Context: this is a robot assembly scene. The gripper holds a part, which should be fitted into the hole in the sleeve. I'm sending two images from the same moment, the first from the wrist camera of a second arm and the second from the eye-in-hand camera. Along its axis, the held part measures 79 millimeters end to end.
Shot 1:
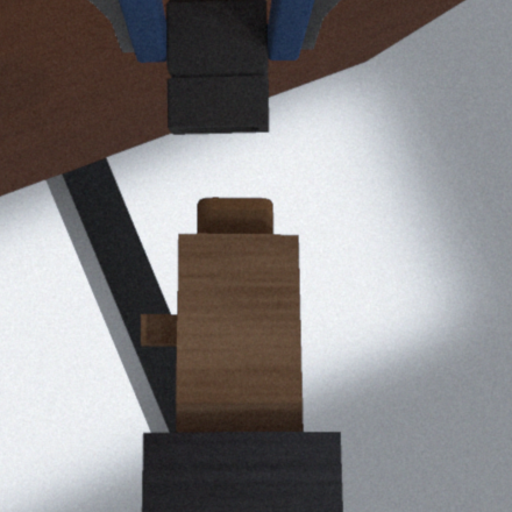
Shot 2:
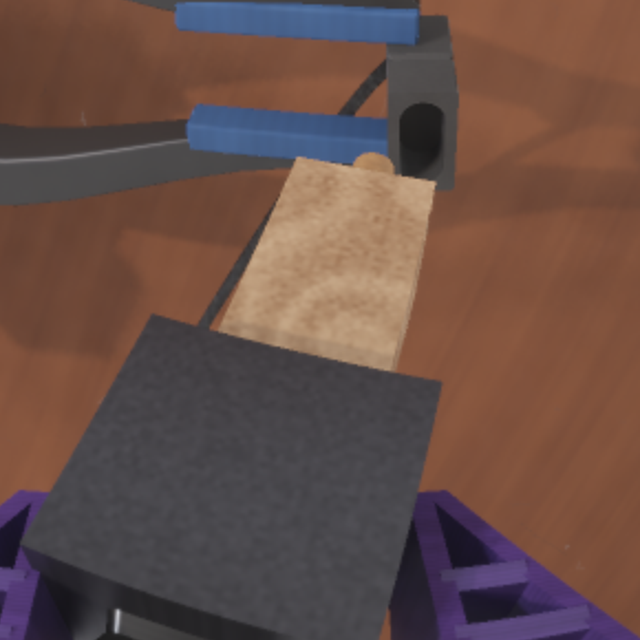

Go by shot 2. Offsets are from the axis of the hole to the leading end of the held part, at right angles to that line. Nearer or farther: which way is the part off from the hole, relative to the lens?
Nearer

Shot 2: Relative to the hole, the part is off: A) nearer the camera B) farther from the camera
A

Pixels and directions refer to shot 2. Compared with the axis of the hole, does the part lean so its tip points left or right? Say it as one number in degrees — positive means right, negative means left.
10

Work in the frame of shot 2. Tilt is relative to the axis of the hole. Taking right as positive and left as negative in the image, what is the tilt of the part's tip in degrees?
10°

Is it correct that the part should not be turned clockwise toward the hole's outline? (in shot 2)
Yes

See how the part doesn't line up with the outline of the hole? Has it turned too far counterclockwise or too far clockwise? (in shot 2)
clockwise

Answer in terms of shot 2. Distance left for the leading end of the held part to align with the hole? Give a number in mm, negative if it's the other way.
-7

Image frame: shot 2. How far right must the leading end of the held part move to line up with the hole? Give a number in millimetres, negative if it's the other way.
7

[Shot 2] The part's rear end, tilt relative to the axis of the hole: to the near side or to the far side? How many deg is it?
0°
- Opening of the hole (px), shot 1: (219, 129)
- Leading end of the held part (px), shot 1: (235, 200)
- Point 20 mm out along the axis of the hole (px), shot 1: (221, 240)
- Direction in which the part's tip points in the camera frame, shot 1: [0.00, -0.97, 0.23]
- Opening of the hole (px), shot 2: (421, 144)
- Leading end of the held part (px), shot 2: (371, 190)
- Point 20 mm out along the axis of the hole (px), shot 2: (426, 239)
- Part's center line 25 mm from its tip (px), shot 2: (323, 335)
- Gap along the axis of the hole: 13 mm
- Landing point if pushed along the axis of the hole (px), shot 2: (373, 129)
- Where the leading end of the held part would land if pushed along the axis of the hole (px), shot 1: (233, 123)

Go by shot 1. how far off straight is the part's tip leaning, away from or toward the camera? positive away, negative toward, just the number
+10°

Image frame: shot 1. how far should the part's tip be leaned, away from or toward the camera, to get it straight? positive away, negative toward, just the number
-10°

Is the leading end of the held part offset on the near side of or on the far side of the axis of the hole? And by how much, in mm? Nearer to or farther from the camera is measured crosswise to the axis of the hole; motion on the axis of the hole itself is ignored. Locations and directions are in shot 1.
7 mm to the near side

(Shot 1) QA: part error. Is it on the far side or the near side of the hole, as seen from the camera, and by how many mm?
Near side, 7 mm
